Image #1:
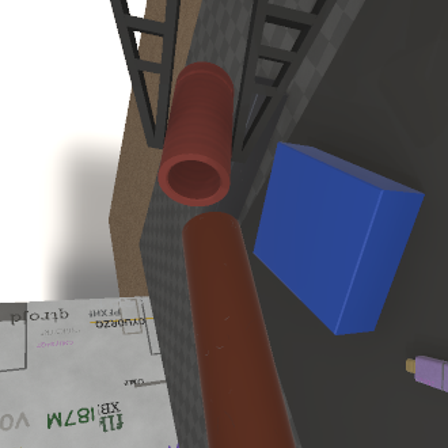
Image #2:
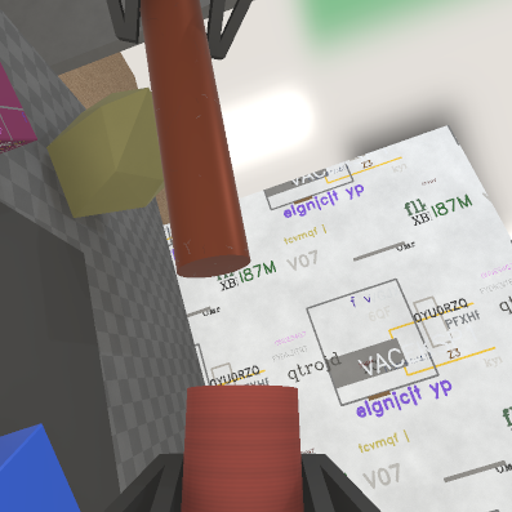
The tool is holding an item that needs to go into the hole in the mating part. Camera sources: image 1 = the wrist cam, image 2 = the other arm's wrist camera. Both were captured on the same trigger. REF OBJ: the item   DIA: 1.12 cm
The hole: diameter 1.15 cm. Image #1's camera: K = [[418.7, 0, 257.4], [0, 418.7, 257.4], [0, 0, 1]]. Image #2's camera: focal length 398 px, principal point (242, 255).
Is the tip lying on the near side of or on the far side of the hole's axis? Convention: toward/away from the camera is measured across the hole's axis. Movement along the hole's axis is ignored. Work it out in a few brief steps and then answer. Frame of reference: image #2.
Image #2: tip at (214, 267), hole at (242, 389)
Image #1: tip at (211, 233), hole at (194, 181)
Let g be the gap along the axis, d the offset away from image #2's camera, and s the offset to the right in image #2
s ≈ -4.4 mm
In image #2 it looks 17.2 mm out along the axis: 1.0 g - 0.06 d = 17.2
In image #1 it looks 9.0 mm out along the axis: 0.69 g + 0.72 d + 0.01 s = 9.0
Solving: g = 17.0 mm, d = -3.7 mm
Answer: Near side

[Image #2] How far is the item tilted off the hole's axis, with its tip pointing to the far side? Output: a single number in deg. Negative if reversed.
5

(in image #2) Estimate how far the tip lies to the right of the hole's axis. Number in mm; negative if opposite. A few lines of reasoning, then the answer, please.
Tip at (214, 267), hole at (242, 389)
Gap along the axis ≈ 17.0 mm
Pushed straight in, it lands at (210, 387)
Its miss has a component of 31.8 px left
Scale that way ≈ 7.27 px/mm
Offset = 31.8 / 7.27 = 4.4 mm
Answer: -4.4

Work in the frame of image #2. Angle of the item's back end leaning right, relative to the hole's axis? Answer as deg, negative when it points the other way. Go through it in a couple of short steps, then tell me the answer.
Tip at (214, 267)
30 mm back along its center line: (185, 99)
If it were straight, that would be at (218, 109)
The difference has a component of 31.7 px left
At about 5.77 px/mm, that's 31.7 / 5.77 = 5.5 mm
Its back end leans asin(5.5 / 30) = 11° that way, so its tip points right
Answer: -11
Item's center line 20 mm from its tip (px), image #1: (228, 323)
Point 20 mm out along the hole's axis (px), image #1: (185, 255)
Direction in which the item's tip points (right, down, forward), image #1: [-0.20, -0.75, 0.62]
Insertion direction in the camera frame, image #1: [-0.01, -0.81, 0.59]
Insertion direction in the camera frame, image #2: [0.00, 0.93, -0.38]
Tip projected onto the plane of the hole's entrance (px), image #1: (216, 171)
